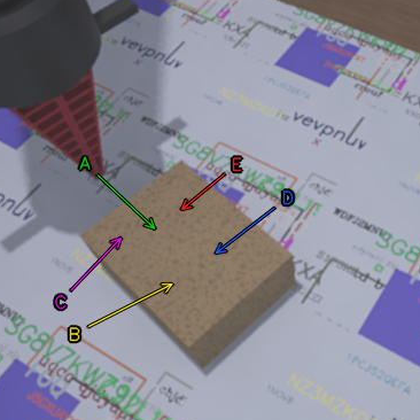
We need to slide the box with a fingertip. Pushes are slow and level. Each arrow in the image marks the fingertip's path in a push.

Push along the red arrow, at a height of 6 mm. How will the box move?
It slides, and turns counterclockwise by about 15° (seen from above).
